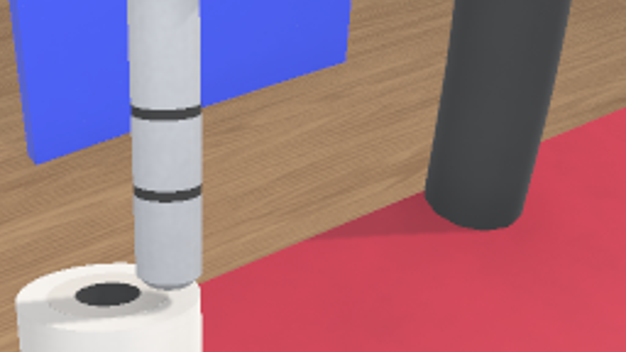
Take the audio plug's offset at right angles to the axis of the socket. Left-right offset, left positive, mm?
-6 mm

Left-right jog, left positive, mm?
6 mm

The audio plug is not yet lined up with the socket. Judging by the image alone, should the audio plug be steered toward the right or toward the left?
Toward the left

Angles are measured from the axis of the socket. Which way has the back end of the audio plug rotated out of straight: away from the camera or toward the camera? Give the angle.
Toward the camera, 2°

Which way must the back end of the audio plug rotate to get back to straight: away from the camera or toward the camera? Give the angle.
Away from the camera, 2°

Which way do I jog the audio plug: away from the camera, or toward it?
away
